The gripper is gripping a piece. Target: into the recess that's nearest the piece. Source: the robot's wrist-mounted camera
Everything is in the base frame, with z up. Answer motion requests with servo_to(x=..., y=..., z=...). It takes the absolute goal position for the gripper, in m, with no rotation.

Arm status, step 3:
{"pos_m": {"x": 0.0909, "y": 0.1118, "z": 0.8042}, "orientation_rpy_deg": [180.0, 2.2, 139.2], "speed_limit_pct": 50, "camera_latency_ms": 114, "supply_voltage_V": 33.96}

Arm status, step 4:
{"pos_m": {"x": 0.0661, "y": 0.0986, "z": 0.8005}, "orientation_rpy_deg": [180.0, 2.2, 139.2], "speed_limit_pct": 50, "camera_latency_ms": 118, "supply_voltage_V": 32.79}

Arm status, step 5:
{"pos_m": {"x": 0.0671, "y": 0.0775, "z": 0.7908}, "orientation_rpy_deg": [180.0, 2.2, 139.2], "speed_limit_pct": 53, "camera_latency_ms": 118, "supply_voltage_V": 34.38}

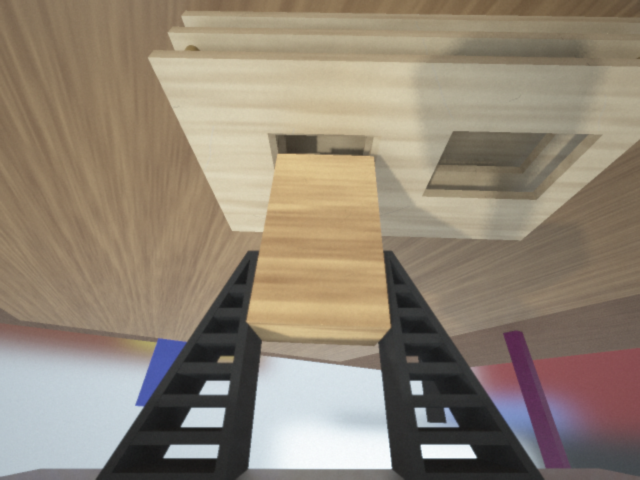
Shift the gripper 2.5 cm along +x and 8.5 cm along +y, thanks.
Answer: servo_to(x=0.0921, y=0.1625, z=0.7908)
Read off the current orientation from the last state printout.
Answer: [180.0, 2.2, 139.2]
